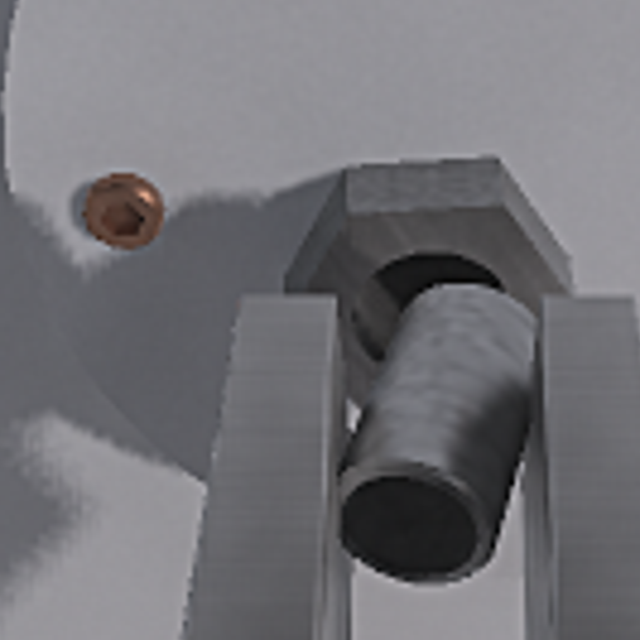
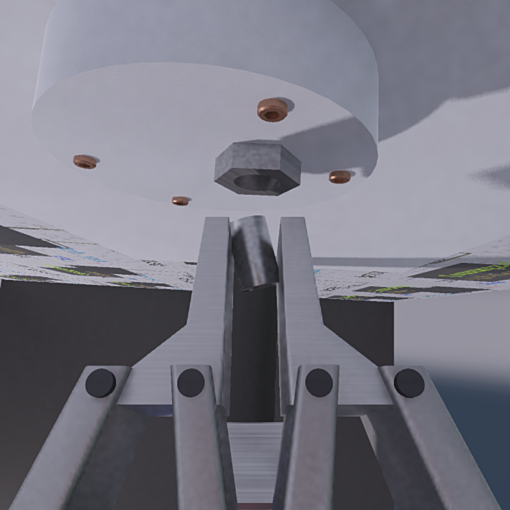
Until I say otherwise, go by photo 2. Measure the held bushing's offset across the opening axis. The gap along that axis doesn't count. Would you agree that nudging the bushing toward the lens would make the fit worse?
No

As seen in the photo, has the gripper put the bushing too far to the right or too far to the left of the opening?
It has put it too far to the left.

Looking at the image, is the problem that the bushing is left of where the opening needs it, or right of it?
It's left of it.

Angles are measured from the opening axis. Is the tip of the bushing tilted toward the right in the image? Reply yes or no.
no

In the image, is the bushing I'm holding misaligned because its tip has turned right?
No

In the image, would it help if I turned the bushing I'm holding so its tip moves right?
Yes
